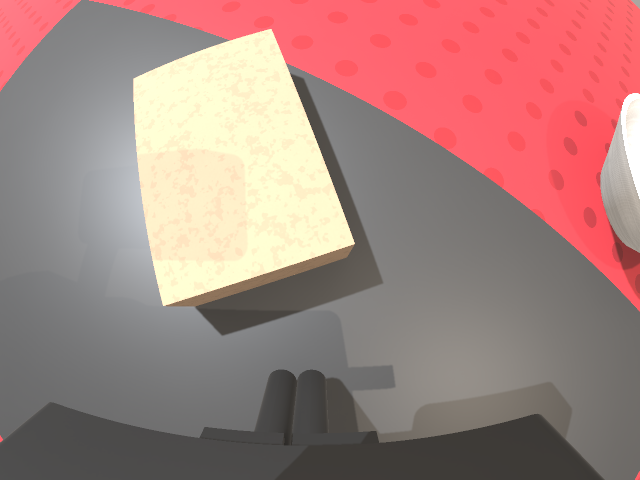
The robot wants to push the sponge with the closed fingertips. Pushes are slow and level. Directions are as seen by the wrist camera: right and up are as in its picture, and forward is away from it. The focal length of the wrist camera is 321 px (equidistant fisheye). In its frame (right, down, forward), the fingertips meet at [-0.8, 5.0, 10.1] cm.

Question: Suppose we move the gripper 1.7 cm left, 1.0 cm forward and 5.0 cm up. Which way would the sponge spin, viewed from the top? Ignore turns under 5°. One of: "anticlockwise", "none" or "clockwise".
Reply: none

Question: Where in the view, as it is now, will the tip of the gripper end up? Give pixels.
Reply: [249, 241]

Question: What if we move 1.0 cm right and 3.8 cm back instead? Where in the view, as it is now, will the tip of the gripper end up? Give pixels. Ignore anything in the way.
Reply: [331, 455]

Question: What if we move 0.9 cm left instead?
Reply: [272, 386]

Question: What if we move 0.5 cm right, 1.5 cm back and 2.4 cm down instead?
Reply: [312, 467]
